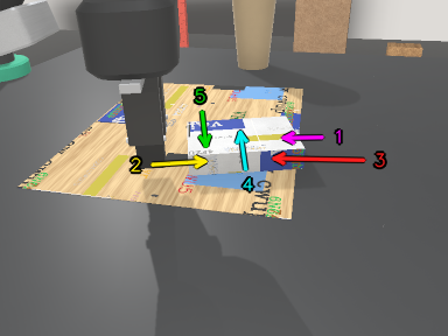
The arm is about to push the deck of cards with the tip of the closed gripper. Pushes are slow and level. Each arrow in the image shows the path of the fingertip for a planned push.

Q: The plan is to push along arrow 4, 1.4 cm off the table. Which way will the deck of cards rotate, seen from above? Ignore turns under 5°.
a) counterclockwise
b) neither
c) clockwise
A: b
